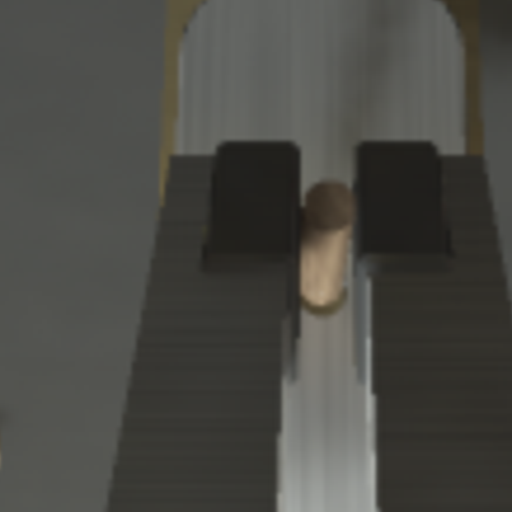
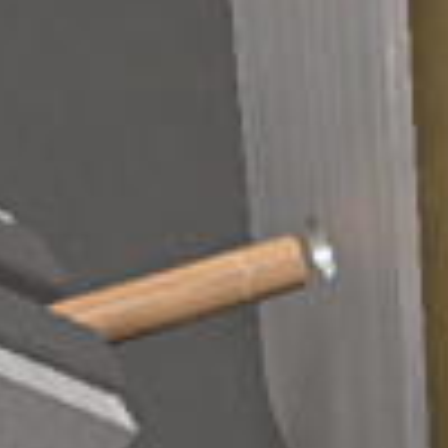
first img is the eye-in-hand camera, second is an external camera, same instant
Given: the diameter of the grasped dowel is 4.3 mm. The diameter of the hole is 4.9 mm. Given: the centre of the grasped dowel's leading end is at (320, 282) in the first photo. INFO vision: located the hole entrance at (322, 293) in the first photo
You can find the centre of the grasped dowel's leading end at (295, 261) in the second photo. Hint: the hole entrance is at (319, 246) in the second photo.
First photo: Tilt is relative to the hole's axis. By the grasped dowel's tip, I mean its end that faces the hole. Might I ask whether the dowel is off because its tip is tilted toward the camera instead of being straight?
No

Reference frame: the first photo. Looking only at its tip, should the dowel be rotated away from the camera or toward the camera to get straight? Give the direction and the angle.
Toward the camera, 4°

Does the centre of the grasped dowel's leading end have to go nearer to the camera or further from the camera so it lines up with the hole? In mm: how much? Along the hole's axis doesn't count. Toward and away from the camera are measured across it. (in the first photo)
nearer, 0.5 mm
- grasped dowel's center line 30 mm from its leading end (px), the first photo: (329, 206)
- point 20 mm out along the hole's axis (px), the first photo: (321, 232)
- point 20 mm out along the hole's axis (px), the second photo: (86, 335)
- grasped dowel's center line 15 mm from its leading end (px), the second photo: (117, 314)
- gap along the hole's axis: 2.2 mm
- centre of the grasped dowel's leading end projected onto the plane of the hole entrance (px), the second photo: (320, 251)
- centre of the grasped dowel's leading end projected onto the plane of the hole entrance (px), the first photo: (320, 288)
